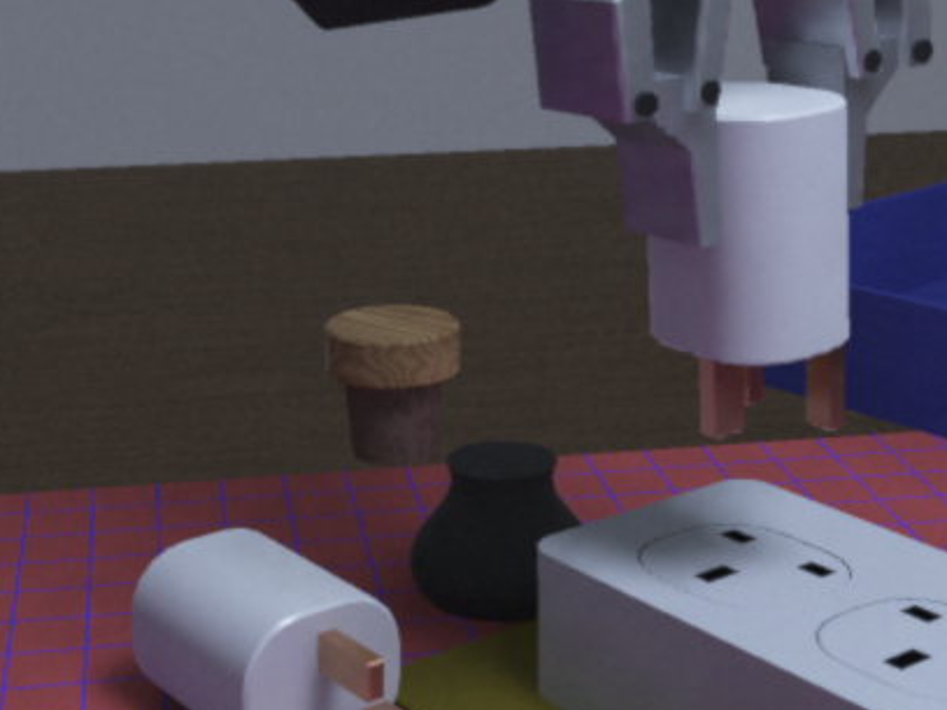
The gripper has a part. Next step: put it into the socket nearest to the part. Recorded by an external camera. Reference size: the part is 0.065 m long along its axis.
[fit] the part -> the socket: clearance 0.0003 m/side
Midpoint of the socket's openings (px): (743, 564)
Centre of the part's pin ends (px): (750, 424)
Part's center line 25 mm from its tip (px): (748, 301)
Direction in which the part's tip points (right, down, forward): [0.05, 0.98, 0.19]
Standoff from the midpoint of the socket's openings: 30.9 mm
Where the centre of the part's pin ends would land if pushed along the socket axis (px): (748, 572)
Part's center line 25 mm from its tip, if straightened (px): (752, 300)
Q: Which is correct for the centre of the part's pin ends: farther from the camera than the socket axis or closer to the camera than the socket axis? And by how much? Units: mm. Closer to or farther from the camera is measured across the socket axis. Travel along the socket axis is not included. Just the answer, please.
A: 3.9 mm closer
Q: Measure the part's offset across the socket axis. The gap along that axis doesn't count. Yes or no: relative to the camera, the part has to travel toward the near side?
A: No
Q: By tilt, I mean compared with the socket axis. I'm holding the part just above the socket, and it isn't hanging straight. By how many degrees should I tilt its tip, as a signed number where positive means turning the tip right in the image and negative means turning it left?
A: -2°
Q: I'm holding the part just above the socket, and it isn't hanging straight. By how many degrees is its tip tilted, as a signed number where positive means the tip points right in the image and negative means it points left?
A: 2°
